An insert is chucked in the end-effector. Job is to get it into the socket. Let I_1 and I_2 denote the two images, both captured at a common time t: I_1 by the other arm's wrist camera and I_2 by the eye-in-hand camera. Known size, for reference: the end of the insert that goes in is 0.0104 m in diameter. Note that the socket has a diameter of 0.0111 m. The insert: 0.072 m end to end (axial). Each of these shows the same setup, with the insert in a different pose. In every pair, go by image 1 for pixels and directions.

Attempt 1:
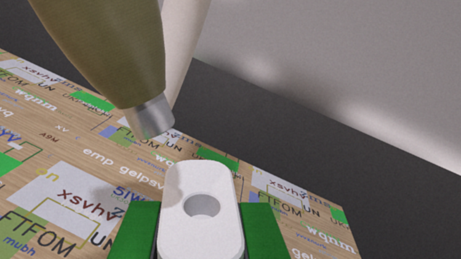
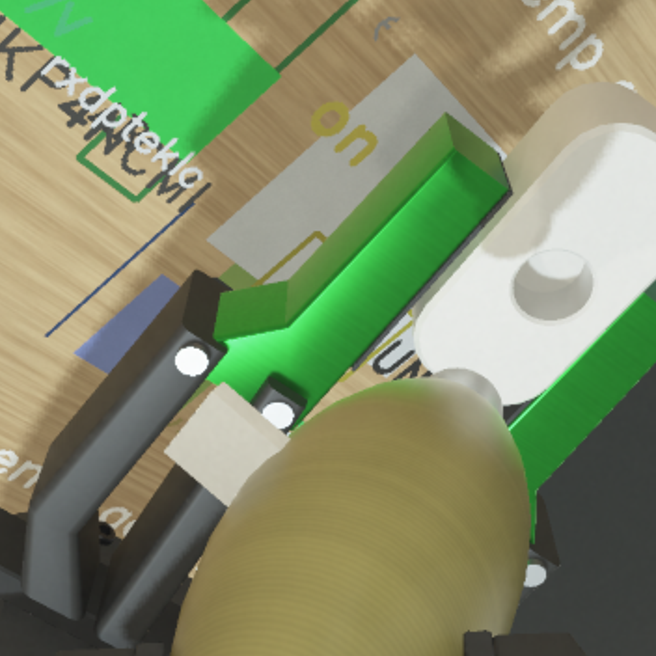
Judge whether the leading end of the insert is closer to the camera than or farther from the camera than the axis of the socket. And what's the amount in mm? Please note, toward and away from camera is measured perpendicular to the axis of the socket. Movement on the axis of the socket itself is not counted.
7.9 mm closer
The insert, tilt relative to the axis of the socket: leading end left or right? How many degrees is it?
20.4° right
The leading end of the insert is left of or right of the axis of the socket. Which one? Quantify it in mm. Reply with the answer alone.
12.2 mm left
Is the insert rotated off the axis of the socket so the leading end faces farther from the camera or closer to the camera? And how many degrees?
4.7° closer
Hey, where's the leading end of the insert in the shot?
(155,129)
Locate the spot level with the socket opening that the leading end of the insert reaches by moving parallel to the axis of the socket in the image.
(159,225)
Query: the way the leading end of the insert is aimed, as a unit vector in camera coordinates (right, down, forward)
[0.34, 0.89, 0.29]

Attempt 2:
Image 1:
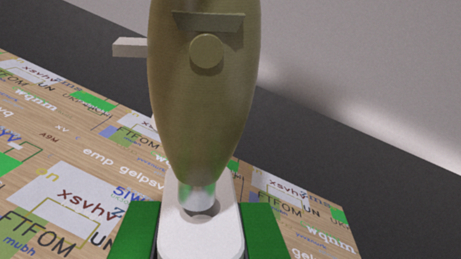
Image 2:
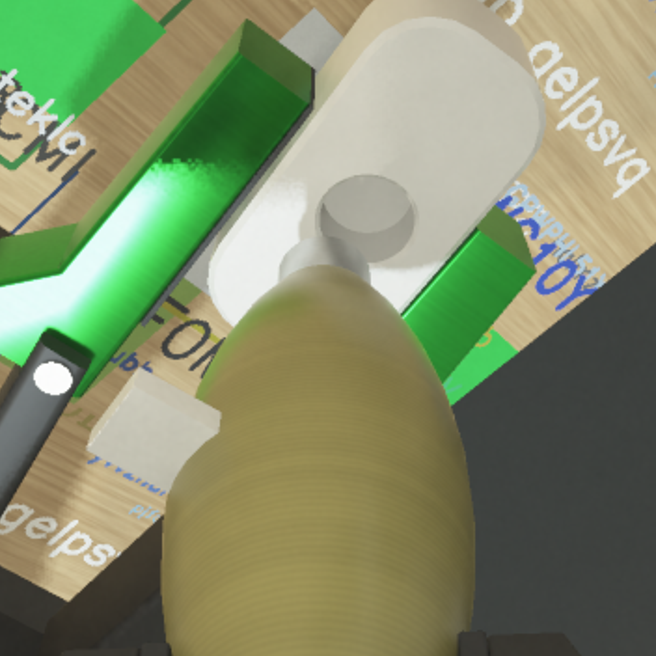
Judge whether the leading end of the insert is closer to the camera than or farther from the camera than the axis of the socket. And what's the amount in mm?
5.5 mm closer
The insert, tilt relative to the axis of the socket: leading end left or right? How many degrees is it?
1.7° left
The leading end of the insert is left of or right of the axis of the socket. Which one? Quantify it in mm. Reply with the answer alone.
1.7 mm left
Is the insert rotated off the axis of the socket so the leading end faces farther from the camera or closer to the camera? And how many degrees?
0.2° closer
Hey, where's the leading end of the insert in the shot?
(196,198)
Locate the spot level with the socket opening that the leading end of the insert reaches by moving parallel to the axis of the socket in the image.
(195,218)
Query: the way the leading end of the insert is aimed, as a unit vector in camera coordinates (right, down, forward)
[-0.05, 0.93, 0.36]
